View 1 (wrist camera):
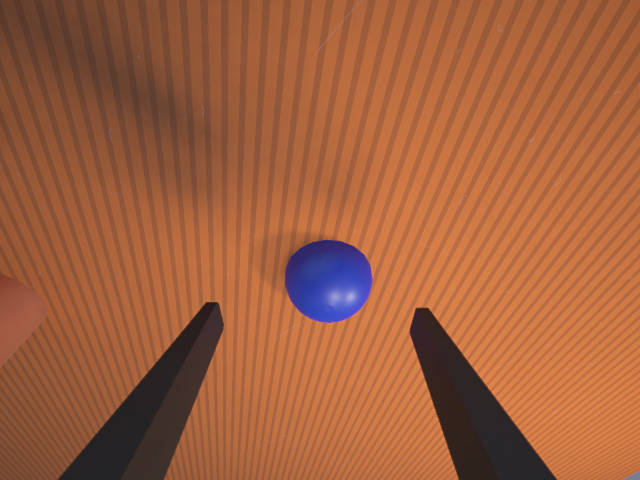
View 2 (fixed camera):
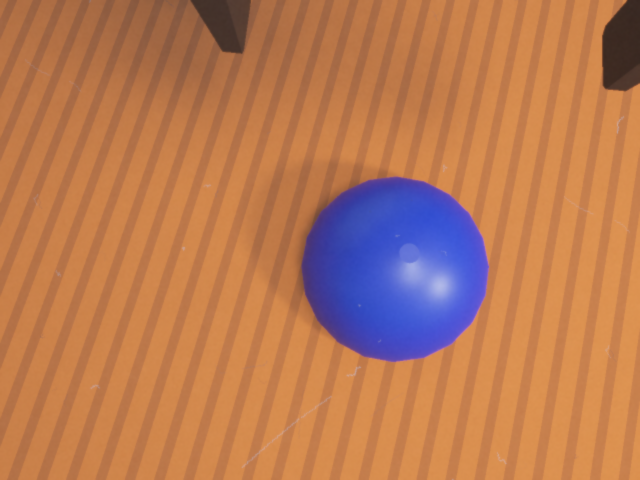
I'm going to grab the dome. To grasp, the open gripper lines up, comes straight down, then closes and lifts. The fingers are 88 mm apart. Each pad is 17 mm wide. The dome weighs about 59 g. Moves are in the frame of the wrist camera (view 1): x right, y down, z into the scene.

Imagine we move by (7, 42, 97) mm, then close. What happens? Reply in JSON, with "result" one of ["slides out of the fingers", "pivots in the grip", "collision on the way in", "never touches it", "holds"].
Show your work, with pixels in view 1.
Open fingertips: (274, 330) and (379, 333)
Their height above the table: 22 mm
Way in: clear.
Between the pads: nothing. They close 4 mm to the side of it.
Answer: {"result": "never touches it"}
